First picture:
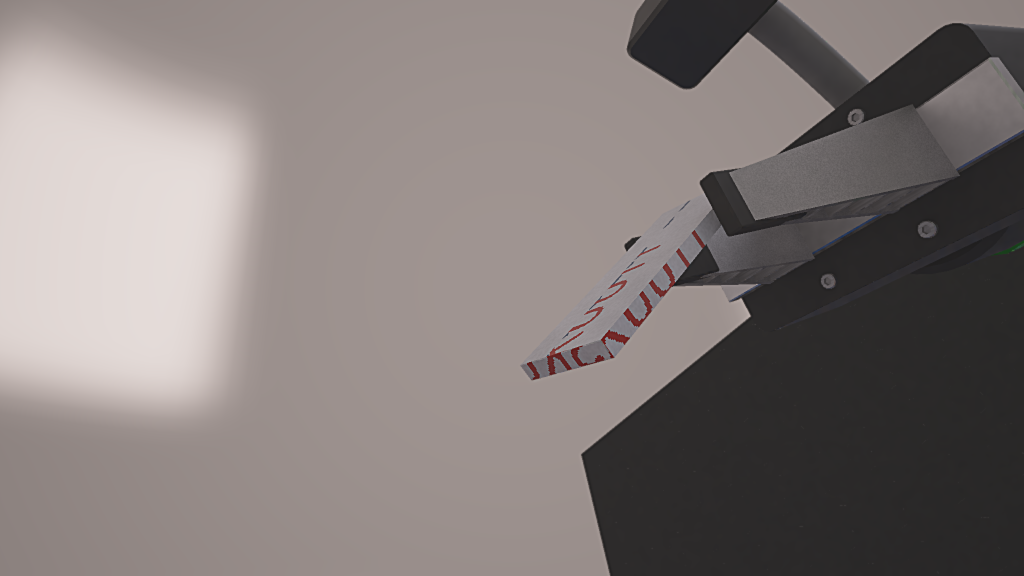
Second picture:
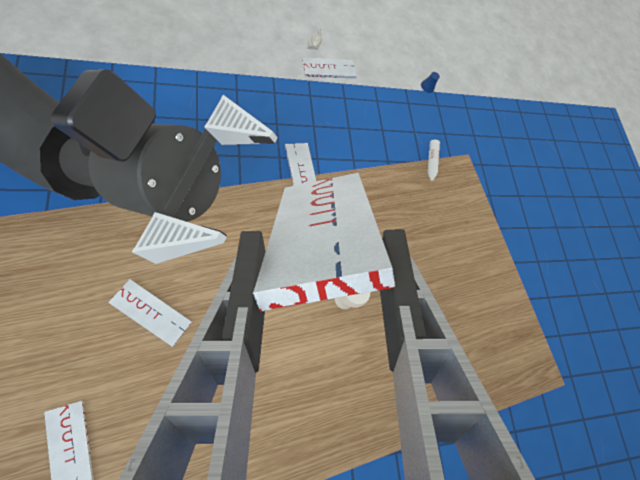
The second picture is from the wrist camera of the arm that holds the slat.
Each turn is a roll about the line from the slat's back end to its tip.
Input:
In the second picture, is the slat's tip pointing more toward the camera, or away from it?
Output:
away
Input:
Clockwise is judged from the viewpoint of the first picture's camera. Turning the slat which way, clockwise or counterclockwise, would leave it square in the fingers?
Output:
counterclockwise
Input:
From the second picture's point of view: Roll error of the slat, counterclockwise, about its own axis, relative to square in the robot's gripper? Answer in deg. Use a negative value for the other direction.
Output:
+11
